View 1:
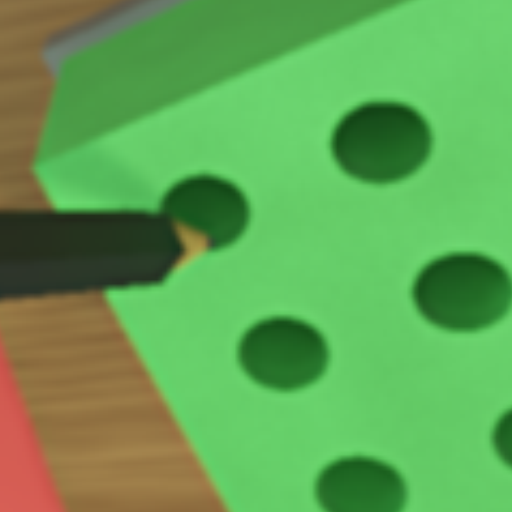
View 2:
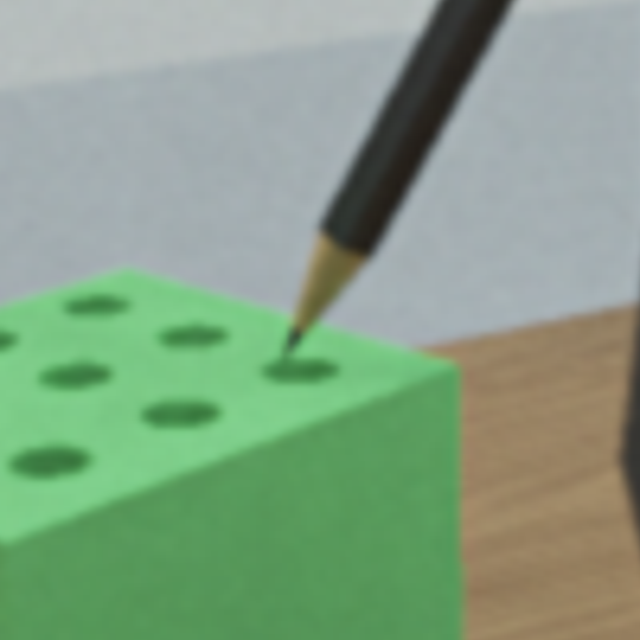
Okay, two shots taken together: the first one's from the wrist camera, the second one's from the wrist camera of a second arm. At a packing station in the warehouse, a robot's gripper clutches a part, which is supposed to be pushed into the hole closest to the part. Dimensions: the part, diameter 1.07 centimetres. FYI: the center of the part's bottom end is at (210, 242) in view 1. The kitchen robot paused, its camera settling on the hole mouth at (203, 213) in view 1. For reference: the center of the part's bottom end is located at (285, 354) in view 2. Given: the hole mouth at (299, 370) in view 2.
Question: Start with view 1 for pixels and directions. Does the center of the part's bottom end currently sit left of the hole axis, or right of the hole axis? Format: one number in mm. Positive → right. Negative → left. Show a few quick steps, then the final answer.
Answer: Leading end at (210, 242), hole at (203, 213)
Gap along the axis ≈ 1.3 mm
Pushed straight in, it lands at (210, 239)
Its miss has a component of 5.0 px right
Scale that way ≈ 8.03 px/mm
Offset = 5.0 / 8.03 = 0.6 mm
So: 0.6

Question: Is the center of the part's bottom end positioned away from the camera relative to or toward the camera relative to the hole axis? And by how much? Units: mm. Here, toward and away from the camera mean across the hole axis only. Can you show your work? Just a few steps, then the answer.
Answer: View 1: leading end at (210, 242), hole at (203, 213)
View 2: leading end at (285, 354), hole at (299, 370)
Let g be the gap along the axis, d the offset away from view 1's camera, and s the offset to the right in view 1
s ≈ 0.6 mm
In view 1 it looks 4.1 mm out along the axis: 0.35 g + 0.94 d = 4.1
In view 2 it looks 2.3 mm out along the axis: 0.94 g + 0.32 d - 0.12 s = 2.3
Solving: g = 1.2 mm, d = 3.9 mm
So: 3.9 mm away

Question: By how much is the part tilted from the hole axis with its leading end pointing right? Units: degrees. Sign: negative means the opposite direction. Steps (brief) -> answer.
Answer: Leading end at (210, 242)
50 mm back along its center line: (36, 252)
If it were straight, that would be at (220, 413)
The difference has a component of 175.9 px left
At about 9.87 px/mm, that's 175.9 / 9.87 = 17.8 mm
Its back end leans asin(17.8 / 50) = 21° that way, so its leading end points right
So: 21

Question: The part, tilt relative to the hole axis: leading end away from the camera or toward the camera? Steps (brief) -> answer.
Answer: Leading end at (210, 242)
50 mm back along its center line: (36, 252)
If it were straight, that would be at (220, 413)
The difference has a component of 137.8 px toward the camera
At about 8.38 px/mm, that's 137.8 / 8.38 = 16.4 mm
Its back end leans asin(16.4 / 50) = 19° that way, so its leading end points away from the camera
So: Away
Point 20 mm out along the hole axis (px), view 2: (294, 237)
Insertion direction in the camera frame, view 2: [0.06, 0.97, 0.26]
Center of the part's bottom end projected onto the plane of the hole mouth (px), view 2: (285, 363)

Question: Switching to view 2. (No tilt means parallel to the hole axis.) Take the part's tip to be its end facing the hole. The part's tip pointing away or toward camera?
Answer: away

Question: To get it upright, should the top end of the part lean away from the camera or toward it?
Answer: away
